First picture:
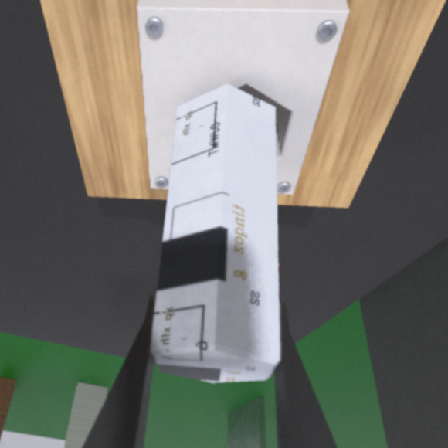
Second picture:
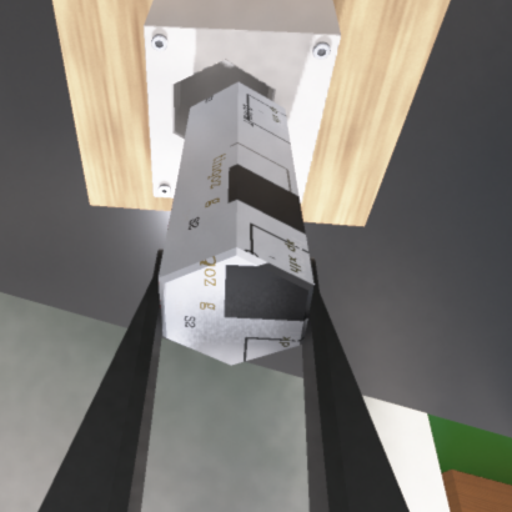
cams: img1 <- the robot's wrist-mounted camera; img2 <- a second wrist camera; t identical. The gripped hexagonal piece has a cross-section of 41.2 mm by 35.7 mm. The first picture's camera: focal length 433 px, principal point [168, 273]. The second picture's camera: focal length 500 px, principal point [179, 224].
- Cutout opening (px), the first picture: [239, 134]
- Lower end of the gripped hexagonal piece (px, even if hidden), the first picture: [225, 125]
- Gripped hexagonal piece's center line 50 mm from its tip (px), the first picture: [219, 234]
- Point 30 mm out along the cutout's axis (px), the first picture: [240, 187]
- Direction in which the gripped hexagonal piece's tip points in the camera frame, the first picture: [0.09, -0.90, 0.43]
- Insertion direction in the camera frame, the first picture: [0.08, -0.82, 0.56]
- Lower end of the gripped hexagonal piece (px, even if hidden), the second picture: [236, 131]
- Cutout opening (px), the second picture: [221, 112]
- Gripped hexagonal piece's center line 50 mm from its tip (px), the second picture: [235, 204]
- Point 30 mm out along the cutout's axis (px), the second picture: [216, 160]
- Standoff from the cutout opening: 2.9 mm
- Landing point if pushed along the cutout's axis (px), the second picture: [236, 127]
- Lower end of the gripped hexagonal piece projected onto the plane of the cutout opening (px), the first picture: [225, 120]
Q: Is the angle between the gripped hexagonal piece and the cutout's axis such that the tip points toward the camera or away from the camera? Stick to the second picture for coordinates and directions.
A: Away
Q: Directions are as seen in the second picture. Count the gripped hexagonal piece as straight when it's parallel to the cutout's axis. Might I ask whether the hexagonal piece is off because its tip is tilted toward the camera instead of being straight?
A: No
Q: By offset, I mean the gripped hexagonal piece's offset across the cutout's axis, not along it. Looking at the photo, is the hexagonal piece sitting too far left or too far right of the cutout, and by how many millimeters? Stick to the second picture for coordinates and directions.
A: Too far right, 6.4 mm
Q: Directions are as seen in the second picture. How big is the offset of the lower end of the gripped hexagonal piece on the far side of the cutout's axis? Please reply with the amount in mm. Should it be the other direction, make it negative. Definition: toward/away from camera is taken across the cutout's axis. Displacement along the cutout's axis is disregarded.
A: 6.4
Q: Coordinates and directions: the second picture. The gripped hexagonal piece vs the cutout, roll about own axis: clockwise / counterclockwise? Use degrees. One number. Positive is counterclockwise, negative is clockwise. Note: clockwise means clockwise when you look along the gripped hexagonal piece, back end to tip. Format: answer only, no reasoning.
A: 3
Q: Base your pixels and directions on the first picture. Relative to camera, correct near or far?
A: Far
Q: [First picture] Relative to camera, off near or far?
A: Near
